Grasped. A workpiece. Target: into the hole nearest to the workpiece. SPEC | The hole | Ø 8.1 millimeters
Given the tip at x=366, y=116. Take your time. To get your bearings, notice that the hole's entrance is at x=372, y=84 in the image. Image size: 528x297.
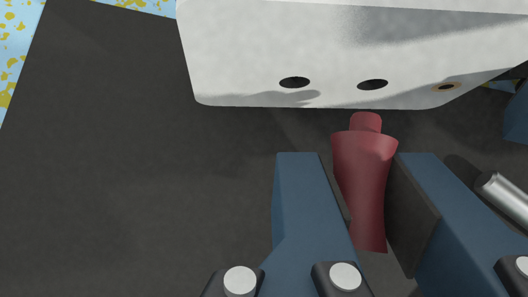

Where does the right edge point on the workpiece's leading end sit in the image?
x=380, y=116
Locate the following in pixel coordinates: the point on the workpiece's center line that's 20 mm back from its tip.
x=357, y=192
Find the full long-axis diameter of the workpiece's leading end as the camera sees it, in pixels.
27
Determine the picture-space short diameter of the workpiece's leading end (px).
8
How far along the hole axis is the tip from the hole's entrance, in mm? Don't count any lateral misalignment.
9 mm
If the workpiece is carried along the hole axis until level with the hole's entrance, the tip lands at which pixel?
x=363, y=83
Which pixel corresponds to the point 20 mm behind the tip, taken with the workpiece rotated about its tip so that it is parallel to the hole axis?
x=372, y=193
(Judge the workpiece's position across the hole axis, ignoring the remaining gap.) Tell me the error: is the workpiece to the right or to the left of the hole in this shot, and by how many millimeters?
To the left, 2 millimeters
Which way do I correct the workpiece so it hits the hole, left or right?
right
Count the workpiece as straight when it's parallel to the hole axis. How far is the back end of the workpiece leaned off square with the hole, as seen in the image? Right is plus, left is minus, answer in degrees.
-10°
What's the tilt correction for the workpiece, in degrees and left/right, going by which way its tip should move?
10° left
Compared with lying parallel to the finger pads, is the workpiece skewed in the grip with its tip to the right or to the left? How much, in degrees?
10° right
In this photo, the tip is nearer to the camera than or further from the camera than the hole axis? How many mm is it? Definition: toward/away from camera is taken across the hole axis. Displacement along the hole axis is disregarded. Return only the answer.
2 mm nearer
